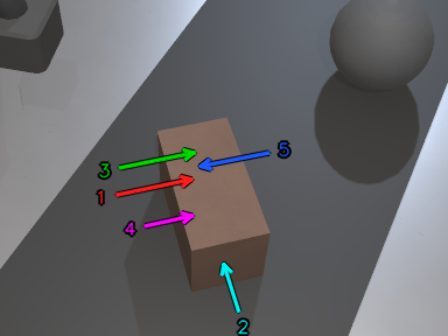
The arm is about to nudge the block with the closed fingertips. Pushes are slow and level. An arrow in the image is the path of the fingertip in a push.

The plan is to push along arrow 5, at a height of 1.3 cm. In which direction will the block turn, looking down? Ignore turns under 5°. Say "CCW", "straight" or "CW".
CCW
